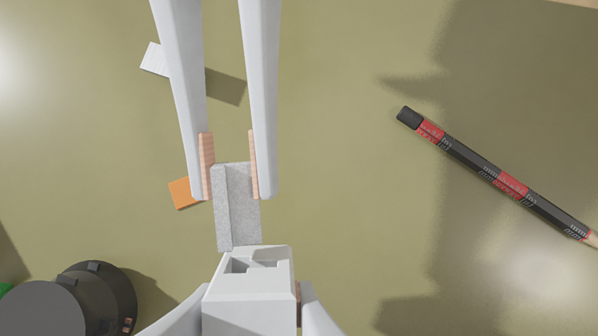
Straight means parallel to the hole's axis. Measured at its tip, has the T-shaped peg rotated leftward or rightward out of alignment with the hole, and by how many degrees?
Rightward, 4°
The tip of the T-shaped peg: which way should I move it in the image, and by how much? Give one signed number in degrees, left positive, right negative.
4°
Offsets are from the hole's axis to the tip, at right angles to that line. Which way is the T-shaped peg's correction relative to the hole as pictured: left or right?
Right
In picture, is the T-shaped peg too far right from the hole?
No
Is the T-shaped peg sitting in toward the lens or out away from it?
out
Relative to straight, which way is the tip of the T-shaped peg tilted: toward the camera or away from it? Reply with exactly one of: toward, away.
away
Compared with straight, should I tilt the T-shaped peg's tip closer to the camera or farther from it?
Closer to the camera.
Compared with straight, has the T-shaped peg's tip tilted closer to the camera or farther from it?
Farther from the camera.
